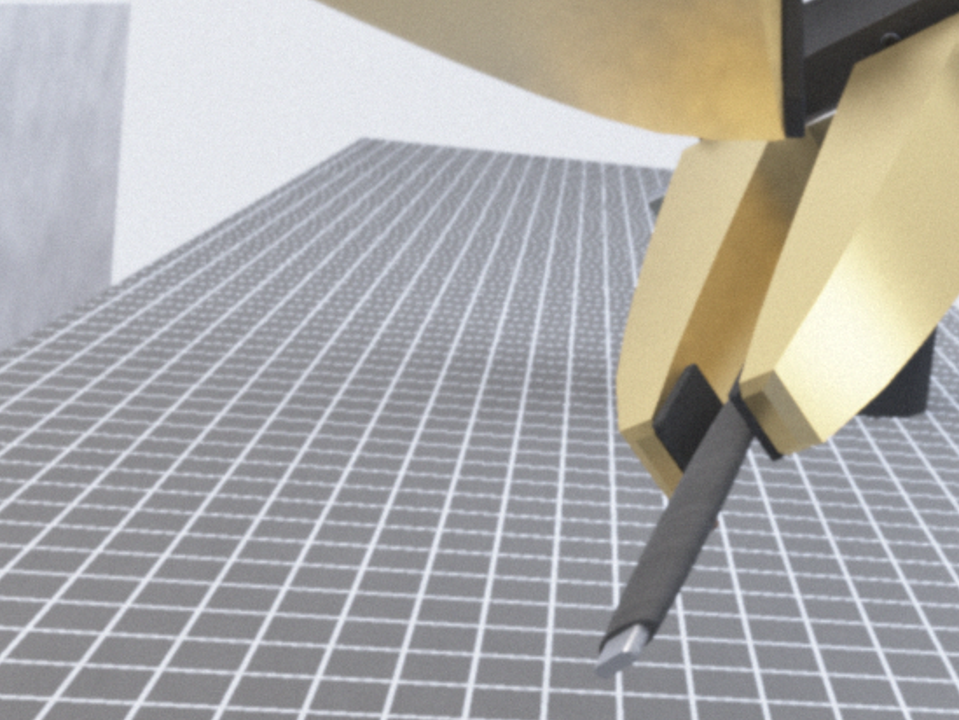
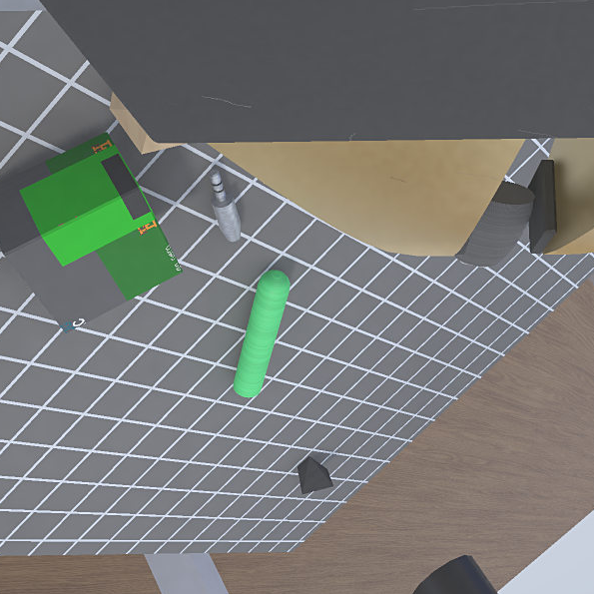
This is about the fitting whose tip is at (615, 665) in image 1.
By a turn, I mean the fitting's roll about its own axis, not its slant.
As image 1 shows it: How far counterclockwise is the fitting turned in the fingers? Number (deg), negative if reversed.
11
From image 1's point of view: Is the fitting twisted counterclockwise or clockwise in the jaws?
counterclockwise
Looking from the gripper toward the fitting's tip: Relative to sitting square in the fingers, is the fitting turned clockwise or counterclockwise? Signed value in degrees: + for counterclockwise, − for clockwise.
-11
